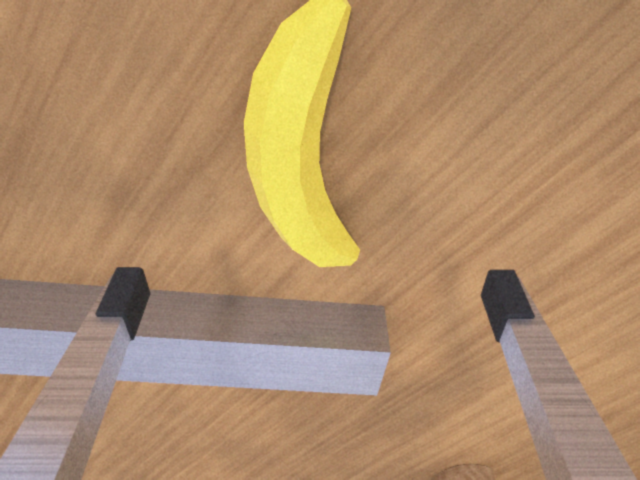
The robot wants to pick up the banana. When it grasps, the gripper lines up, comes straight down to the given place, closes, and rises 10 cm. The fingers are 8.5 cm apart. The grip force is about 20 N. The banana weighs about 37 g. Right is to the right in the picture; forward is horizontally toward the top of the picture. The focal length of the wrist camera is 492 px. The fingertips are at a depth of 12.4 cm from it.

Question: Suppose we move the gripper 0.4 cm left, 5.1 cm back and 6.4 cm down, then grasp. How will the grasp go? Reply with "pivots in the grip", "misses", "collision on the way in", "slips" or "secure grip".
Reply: slips

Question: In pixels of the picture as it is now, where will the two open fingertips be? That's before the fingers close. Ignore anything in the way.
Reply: (206, 259) and (409, 260)

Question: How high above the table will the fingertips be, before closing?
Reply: 1.4 cm

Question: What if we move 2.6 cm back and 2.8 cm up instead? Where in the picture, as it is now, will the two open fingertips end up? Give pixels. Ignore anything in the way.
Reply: (141, 437) and (489, 438)

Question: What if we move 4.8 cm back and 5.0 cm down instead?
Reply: (209, 275) and (425, 277)
